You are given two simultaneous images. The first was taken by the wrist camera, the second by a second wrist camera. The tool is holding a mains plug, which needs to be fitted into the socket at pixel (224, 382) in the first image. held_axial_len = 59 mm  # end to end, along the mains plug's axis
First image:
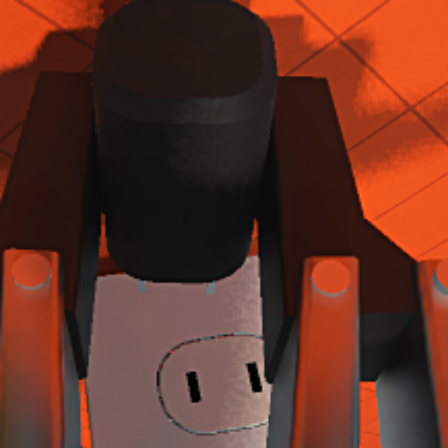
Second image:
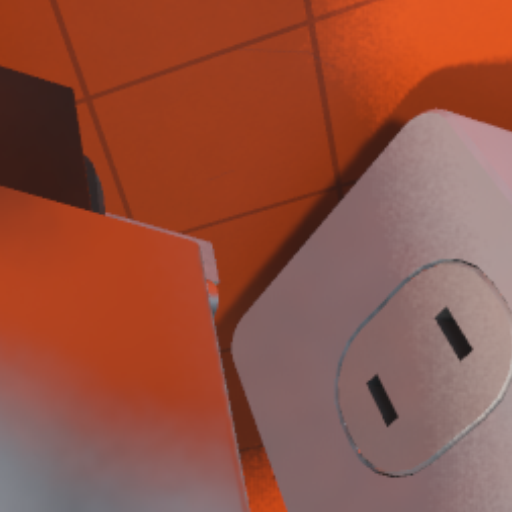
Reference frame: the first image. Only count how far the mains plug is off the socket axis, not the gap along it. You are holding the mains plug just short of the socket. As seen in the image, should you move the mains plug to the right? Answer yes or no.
Yes
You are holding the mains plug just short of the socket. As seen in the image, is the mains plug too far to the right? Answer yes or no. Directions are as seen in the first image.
No
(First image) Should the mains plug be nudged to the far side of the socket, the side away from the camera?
No
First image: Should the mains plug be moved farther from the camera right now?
No
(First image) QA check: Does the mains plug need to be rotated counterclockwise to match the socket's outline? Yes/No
Yes
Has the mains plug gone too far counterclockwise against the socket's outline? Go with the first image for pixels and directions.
No
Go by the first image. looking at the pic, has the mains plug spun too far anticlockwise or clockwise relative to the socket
clockwise
